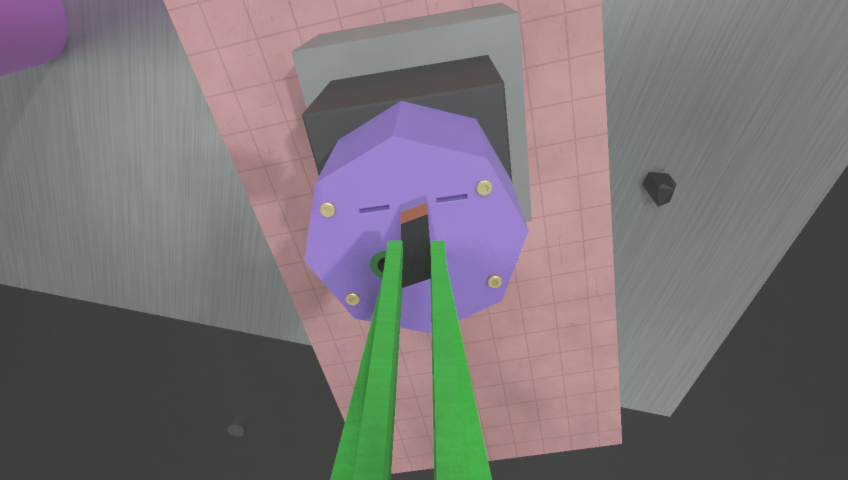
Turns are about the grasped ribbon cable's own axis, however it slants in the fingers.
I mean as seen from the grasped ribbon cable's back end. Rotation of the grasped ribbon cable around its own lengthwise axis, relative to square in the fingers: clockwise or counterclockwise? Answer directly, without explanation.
Counterclockwise
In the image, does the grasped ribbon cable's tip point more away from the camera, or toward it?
Away
